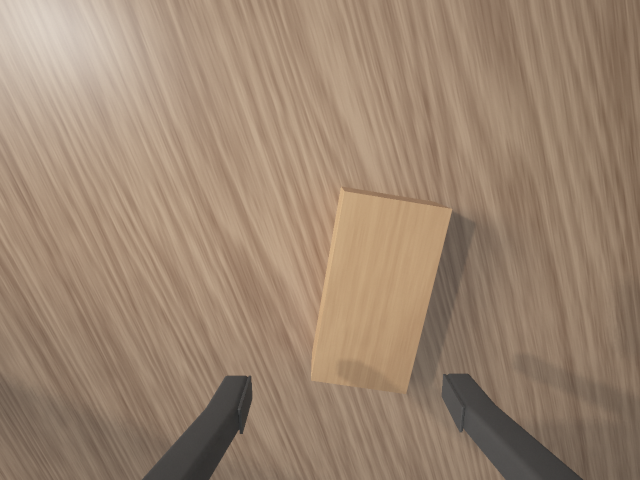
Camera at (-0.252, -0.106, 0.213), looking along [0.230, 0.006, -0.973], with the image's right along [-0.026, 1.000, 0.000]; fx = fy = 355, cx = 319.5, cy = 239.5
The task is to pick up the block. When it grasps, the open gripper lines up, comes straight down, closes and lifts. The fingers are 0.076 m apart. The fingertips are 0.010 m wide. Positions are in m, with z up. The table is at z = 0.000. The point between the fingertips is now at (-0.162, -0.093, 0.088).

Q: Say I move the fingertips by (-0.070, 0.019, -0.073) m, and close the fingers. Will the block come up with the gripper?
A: No

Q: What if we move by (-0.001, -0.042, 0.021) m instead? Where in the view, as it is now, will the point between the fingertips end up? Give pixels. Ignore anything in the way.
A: (228, 419)

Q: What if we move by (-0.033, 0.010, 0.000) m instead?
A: (376, 309)

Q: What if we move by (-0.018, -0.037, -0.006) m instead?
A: (256, 335)

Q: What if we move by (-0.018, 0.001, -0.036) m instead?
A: (345, 306)
